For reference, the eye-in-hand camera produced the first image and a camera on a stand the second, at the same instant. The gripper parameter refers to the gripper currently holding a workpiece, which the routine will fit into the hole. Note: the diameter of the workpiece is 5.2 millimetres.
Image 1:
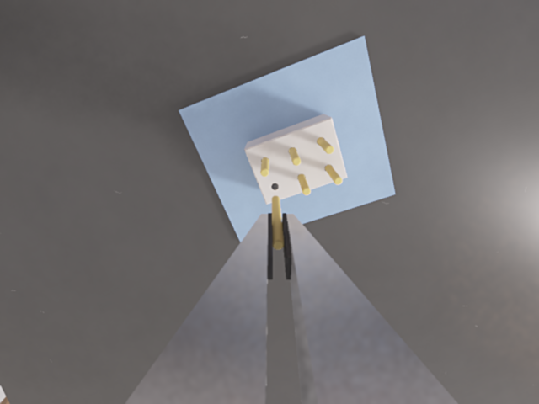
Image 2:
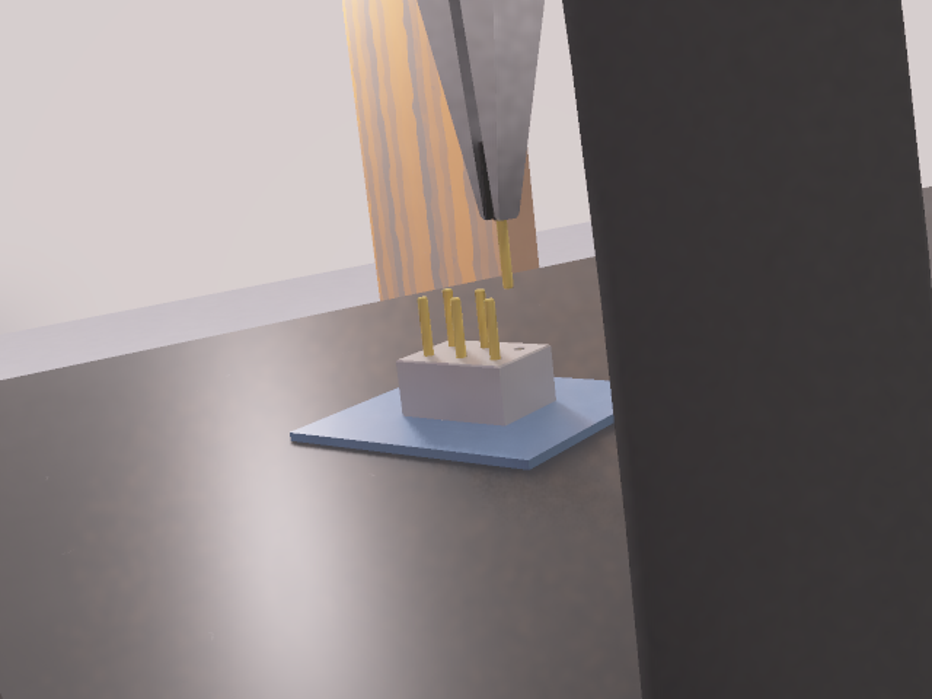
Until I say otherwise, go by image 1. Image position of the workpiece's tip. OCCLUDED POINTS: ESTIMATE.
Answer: (275, 199)
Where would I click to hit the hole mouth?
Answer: (274, 186)
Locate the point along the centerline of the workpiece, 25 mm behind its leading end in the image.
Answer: (276, 216)
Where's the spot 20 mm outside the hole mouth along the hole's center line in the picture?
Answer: (275, 196)
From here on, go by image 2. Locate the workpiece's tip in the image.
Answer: (508, 288)
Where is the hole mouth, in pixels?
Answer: (519, 348)
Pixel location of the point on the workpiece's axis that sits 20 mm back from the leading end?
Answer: (504, 247)
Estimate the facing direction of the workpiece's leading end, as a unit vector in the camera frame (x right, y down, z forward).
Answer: [0.11, 0.97, 0.22]
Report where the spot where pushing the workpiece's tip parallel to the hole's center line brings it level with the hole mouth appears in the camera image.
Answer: (514, 350)
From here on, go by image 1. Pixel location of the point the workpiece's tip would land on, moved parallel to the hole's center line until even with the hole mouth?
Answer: (274, 183)
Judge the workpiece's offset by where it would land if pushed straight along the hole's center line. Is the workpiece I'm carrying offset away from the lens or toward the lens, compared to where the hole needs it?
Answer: It's offset toward the lens.
